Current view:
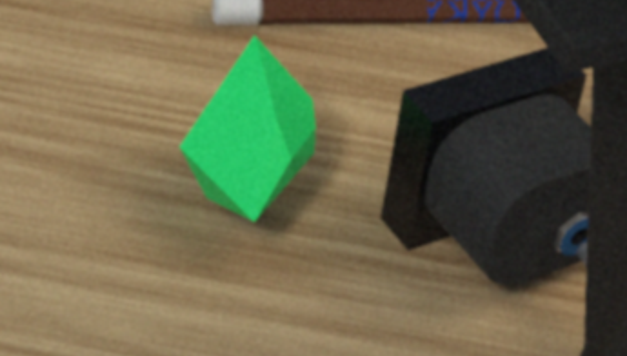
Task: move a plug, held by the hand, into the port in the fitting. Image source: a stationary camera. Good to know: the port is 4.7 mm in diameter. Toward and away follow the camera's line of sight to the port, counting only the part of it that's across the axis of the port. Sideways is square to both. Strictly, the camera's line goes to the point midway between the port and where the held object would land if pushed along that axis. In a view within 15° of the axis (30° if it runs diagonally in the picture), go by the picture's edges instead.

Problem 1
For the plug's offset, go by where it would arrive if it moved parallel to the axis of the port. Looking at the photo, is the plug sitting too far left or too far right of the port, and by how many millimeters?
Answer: Too far left, 1.0 mm
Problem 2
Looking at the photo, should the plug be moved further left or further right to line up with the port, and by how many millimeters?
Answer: Further right, 1.0 mm
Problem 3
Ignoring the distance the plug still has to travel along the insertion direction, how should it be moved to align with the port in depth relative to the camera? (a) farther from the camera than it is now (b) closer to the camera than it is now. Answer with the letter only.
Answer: b
